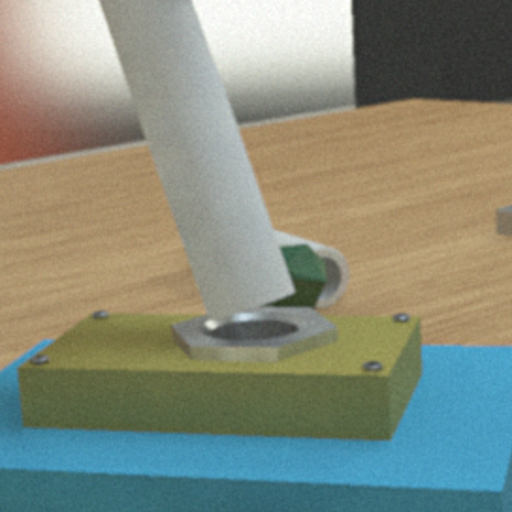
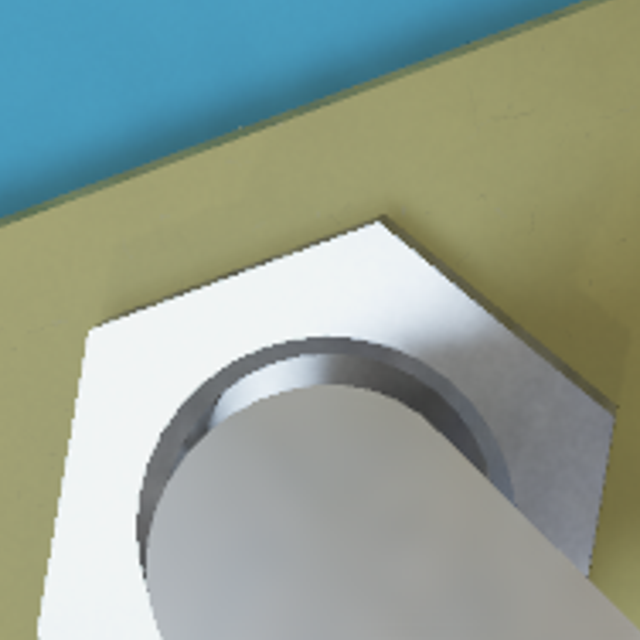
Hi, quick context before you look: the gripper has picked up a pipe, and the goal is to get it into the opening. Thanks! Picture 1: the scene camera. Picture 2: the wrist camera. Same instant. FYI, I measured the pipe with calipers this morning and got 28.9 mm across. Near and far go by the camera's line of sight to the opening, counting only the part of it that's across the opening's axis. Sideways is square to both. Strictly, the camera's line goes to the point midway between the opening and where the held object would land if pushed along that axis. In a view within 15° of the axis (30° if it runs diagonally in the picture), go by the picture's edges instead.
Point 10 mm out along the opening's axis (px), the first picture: (250, 295)
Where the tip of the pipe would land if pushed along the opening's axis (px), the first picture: (253, 325)
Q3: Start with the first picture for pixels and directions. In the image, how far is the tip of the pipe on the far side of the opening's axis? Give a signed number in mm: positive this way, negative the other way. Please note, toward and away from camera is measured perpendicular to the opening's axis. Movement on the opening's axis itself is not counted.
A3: +0.4
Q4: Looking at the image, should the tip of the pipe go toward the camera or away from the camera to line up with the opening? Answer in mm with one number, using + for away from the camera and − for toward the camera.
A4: -0.4
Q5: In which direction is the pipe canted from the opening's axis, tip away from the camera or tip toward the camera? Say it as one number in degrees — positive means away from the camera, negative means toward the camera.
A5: -12
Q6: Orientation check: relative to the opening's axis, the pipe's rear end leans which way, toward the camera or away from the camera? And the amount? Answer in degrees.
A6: 12° away
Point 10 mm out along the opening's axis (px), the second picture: (308, 558)
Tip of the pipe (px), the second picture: (315, 551)
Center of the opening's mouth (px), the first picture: (252, 325)
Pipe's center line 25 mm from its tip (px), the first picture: (226, 232)
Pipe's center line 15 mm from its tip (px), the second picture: (348, 600)
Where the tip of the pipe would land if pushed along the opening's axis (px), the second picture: (327, 530)
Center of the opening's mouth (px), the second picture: (326, 526)
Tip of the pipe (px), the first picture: (252, 306)
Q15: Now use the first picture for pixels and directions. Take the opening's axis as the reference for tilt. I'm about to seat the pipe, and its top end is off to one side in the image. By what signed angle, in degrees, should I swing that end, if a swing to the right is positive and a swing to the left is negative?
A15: 16°
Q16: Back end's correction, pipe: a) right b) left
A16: a
